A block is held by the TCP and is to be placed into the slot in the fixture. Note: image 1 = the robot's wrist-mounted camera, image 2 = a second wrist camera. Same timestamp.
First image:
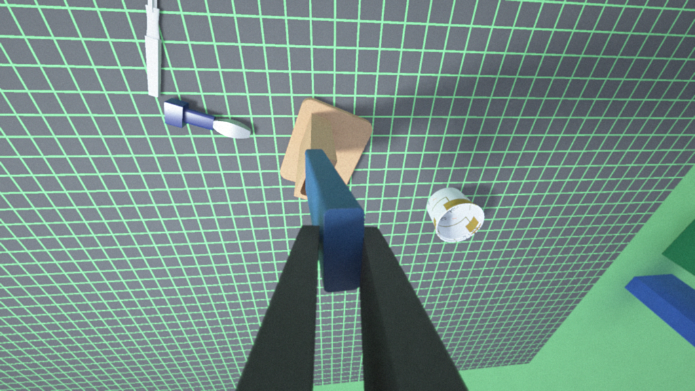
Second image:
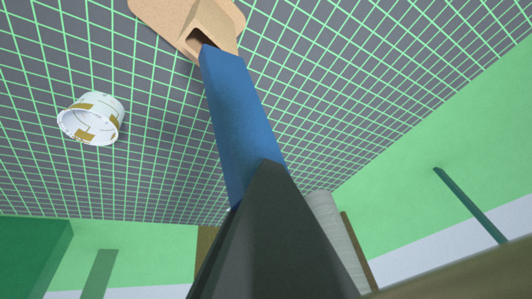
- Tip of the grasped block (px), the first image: (314, 171)
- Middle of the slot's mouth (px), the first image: (315, 179)
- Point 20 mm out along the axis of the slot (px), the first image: (315, 197)
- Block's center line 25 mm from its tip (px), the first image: (318, 183)
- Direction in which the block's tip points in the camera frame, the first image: [-0.20, -0.33, 0.92]
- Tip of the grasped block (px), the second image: (221, 59)
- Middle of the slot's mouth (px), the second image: (209, 51)
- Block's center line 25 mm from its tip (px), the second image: (230, 86)
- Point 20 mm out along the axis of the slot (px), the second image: (207, 66)
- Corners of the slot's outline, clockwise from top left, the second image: (195, 25), (233, 60), (220, 73), (183, 41)
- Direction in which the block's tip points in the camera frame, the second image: [-0.30, -0.81, 0.50]
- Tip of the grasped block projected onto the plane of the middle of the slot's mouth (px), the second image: (221, 56)
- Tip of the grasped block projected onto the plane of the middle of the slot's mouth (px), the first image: (314, 168)

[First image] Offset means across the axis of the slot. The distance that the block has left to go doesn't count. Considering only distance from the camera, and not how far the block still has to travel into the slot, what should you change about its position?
Move it farther from the camera

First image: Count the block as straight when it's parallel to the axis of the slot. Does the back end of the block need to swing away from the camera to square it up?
Yes

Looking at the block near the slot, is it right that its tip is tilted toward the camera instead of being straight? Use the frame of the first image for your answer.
No

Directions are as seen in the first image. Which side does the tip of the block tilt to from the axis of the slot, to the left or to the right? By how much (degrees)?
5° left

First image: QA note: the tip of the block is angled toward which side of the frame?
Left

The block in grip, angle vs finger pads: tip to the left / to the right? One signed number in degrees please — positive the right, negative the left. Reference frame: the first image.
-8

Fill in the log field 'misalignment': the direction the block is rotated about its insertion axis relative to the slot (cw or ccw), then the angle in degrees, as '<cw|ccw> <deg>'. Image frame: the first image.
ccw 19

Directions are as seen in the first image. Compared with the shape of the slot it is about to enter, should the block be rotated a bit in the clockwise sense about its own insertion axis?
Yes

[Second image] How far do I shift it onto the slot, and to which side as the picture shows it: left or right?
7.2 mm to the left

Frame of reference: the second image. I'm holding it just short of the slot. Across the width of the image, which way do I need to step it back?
To the left.
